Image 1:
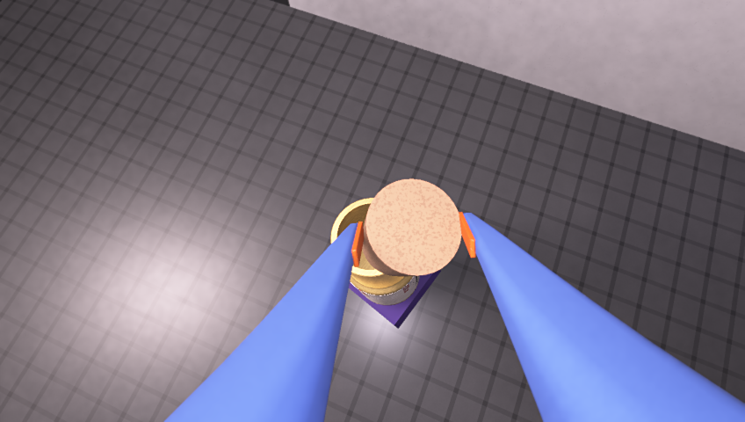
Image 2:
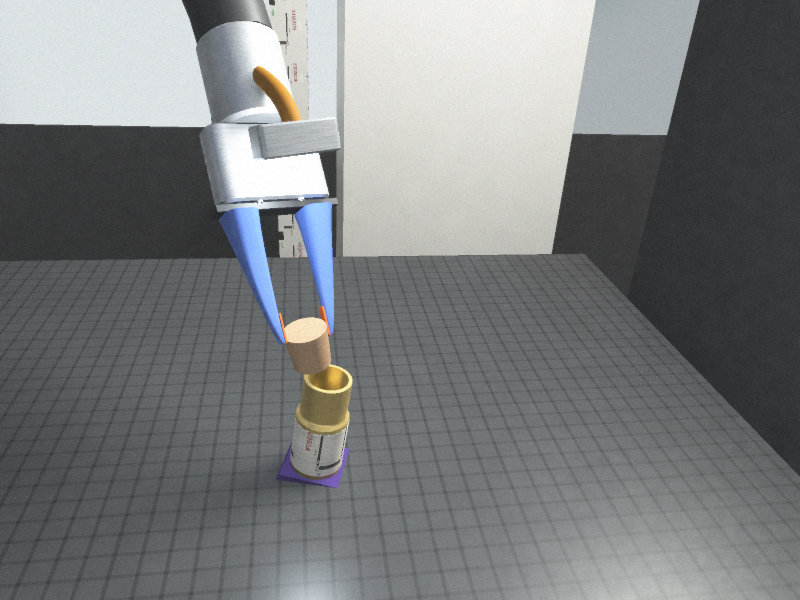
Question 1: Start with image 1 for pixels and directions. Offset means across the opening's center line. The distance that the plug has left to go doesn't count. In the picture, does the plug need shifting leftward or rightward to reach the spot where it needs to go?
It needs shifting leftward.
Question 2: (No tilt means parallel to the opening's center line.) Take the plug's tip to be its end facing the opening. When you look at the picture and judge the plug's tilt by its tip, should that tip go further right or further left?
The tip should go further right.
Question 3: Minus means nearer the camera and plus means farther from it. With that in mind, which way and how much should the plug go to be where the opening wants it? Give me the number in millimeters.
+10.4 mm
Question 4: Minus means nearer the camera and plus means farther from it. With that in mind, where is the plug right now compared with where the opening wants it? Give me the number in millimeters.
-10.4 mm
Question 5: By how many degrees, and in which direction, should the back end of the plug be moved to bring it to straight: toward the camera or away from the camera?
11.2°, away from the camera
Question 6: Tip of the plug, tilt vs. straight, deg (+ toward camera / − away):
-11.2°
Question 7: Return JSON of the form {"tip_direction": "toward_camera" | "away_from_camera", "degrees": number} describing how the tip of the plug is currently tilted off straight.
{"tip_direction": "away_from_camera", "degrees": 11.2}
